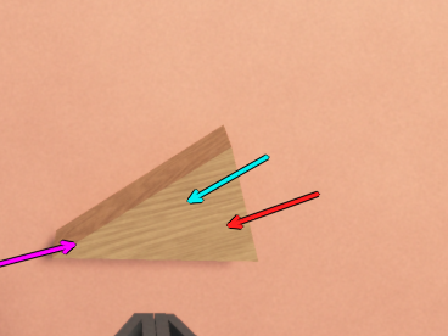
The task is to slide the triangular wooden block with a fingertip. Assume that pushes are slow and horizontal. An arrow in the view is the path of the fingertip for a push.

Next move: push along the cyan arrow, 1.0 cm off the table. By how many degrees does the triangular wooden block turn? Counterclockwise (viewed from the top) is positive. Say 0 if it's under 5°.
0
